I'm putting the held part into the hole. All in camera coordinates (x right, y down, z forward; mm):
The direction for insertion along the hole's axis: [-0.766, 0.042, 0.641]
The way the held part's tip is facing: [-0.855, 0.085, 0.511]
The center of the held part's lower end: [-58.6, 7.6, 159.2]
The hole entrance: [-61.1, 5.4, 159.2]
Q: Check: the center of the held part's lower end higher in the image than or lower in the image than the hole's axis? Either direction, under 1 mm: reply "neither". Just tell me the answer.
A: lower
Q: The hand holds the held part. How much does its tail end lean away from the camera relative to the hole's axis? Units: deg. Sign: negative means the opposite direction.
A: +9
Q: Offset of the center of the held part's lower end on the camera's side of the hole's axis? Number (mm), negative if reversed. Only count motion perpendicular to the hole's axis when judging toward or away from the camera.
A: -1.6
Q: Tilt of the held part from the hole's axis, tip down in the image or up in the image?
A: down
